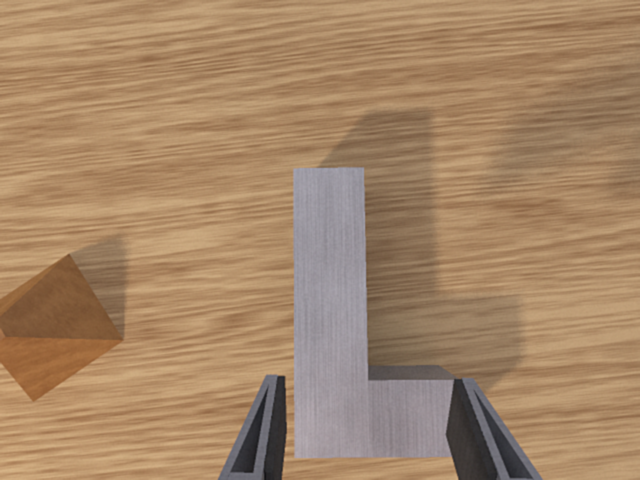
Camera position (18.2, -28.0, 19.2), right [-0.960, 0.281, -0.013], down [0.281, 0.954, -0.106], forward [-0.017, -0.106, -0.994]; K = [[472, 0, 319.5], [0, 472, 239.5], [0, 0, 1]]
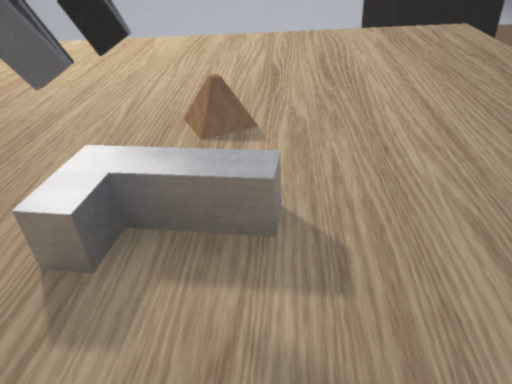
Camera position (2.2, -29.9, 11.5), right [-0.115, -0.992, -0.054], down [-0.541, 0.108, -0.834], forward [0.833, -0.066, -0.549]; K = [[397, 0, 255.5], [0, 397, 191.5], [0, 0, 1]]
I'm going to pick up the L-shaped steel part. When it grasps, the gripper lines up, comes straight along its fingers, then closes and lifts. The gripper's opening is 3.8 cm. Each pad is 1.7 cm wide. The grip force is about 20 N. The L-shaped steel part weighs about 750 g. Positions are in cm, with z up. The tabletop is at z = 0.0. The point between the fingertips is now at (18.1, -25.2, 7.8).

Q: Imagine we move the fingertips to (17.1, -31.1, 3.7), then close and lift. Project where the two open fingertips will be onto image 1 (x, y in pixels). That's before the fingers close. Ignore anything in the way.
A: (276, 189) and (390, 191)

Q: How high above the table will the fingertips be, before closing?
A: 3.7 cm

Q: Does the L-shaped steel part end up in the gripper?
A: No
